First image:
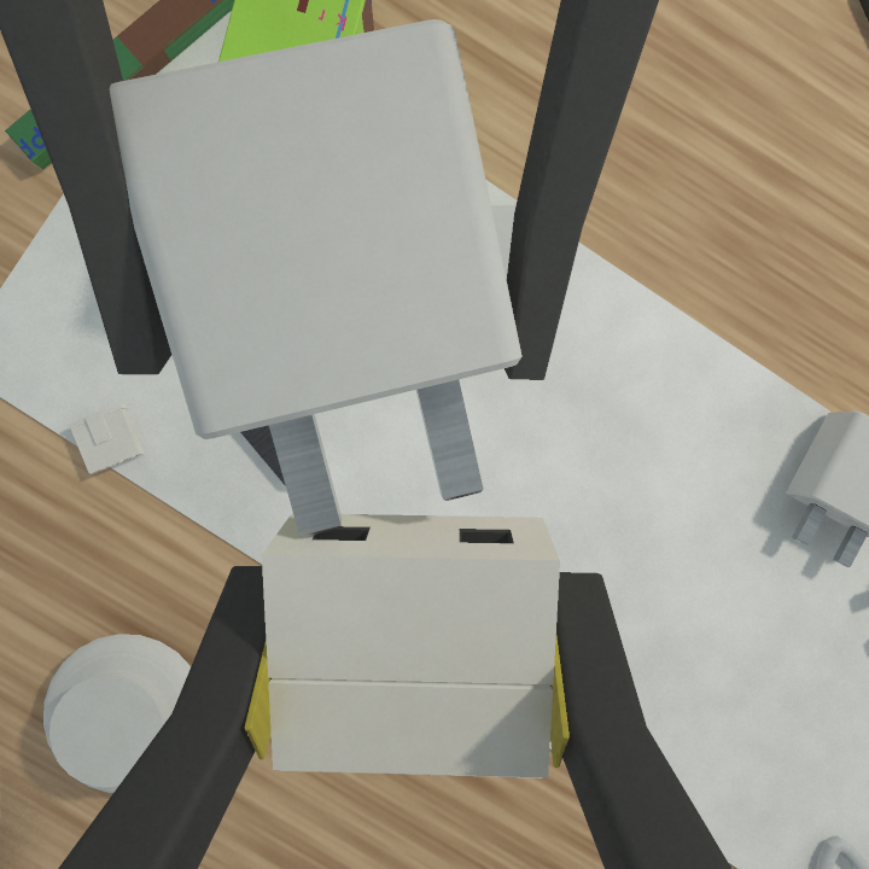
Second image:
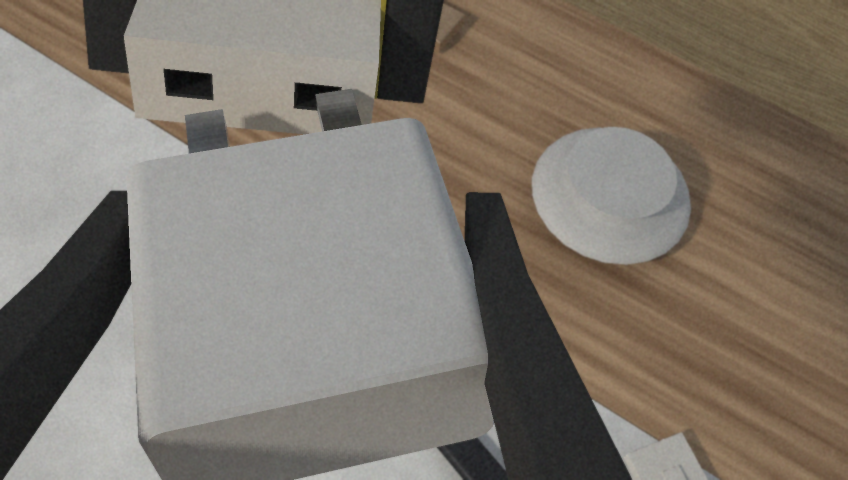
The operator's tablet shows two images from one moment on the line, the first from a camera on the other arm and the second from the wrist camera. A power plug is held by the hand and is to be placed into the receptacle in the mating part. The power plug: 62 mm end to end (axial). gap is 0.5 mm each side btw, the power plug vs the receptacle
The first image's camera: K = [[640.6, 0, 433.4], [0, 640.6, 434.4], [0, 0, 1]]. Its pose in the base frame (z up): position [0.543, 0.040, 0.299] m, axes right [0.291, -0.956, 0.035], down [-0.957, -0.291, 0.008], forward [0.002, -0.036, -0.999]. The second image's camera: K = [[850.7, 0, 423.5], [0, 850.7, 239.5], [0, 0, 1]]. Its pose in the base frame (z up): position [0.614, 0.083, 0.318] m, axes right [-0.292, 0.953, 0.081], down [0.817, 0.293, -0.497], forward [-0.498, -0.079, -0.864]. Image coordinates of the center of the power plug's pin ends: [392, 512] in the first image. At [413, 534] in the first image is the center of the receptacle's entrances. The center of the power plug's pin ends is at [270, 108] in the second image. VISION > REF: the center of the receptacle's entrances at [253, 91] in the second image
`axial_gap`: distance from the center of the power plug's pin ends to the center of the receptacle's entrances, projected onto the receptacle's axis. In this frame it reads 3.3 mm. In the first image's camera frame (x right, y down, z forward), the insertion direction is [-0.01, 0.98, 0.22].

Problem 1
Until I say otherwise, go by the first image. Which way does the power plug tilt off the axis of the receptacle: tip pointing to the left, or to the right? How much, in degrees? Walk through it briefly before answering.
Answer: Tip at [392, 512]
50 mm back along its center line: [308, 176]
If it were straight, that would be at [390, 162]
The difference has a component of 84.0 px to the left
At about 7.29 px/mm, that's 84.0 / 7.29 = 11.5 mm
Its tail end leans asin(11.5 / 50) = 13° that way, so its tip points to the right
Final answer: right, 13 degrees
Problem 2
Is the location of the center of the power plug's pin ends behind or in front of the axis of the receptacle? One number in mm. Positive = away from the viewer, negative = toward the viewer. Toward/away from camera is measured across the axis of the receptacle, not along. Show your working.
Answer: The first image: tip at [392, 512], receptacle at [413, 534]
The second image: tip at [270, 108], receptacle at [253, 91]
Let g be the gap along the axis, d the offset away from the first image's camera, and s the offset to the right in the first image
s ≈ -3.2 mm
In the first image it looks 3.4 mm out along the axis: 0.93 g + 0.36 d + 0.01 s = 3.4
In the second image it looks 2.2 mm out along the axis: 0.63 g + 0.75 d + 0.17 s = 2.2
Solving: g = 3.4 mm, d = 0.8 mm
Final answer: +0.8
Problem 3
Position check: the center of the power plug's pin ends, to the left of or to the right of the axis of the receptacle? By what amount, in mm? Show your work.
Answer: Tip at [392, 512], receptacle at [413, 534]
Gap along the axis ≈ 3.3 mm
Pushed straight in, it lands at [392, 532]
Its miss has a component of 20.8 px to the left
Scale that way ≈ 6.52 px/mm
Offset = 20.8 / 6.52 = 3.2 mm
Final answer: left, 3.2 mm
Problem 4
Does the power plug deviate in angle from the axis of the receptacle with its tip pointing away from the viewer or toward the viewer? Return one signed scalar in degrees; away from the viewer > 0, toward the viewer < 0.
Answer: -3
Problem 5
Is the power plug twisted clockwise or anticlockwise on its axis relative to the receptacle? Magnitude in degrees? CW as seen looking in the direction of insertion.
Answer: anticlockwise, 8 degrees
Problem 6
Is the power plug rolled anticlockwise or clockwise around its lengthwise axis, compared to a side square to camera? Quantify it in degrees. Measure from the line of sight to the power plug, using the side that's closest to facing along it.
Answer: clockwise, 1 degree
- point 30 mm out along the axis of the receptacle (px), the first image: [414, 336]
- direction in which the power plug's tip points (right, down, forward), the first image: [0.22, 0.96, 0.16]
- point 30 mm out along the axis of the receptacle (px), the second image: [229, 217]
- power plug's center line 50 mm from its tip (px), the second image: [319, 355]
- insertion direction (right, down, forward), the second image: [-0.01, -0.74, 0.67]
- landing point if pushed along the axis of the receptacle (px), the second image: [272, 96]
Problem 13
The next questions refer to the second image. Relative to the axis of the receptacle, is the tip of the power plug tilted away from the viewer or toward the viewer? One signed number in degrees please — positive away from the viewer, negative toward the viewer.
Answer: -1
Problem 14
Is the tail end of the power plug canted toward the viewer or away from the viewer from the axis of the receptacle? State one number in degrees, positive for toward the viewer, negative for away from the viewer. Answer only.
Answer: -1
